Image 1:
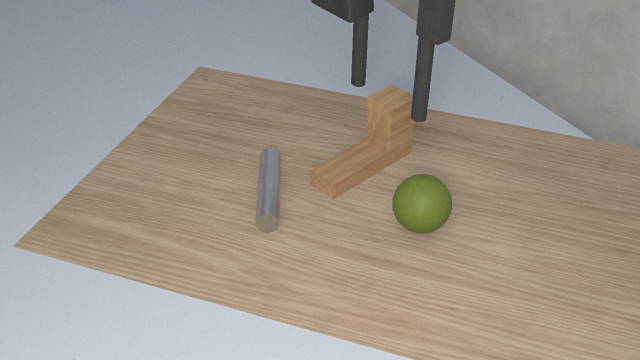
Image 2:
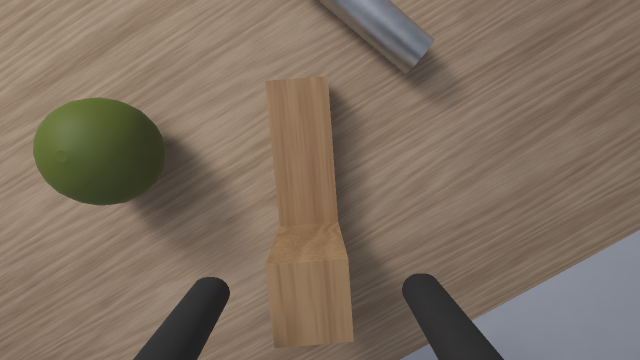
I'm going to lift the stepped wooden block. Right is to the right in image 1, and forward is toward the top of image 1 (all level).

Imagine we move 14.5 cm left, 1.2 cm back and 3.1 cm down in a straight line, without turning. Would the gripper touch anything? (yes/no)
no
